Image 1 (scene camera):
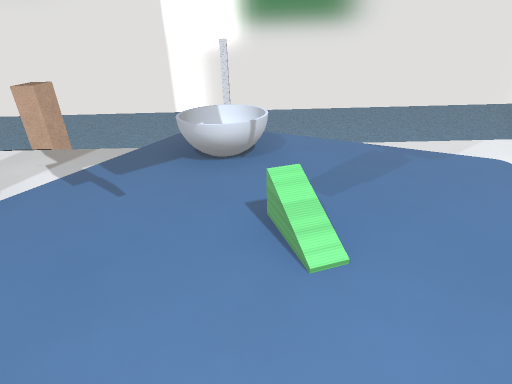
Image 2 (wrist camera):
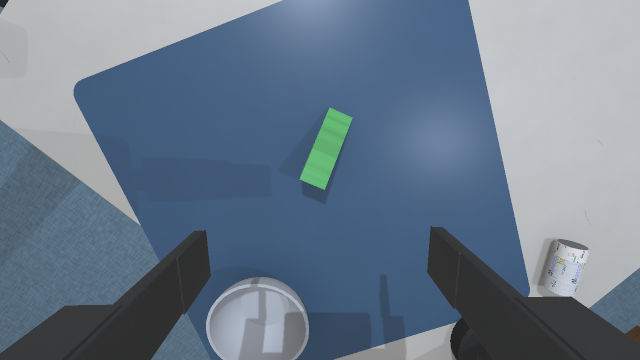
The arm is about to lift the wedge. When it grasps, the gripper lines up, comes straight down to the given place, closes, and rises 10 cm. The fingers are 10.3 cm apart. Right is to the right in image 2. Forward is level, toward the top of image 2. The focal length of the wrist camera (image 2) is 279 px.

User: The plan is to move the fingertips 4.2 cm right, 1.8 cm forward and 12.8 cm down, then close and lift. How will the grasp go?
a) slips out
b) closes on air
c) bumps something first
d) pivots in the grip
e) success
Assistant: c

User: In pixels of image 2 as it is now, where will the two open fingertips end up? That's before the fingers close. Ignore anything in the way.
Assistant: (308, 168) and (421, 166)

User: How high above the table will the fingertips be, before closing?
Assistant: 1.6 cm
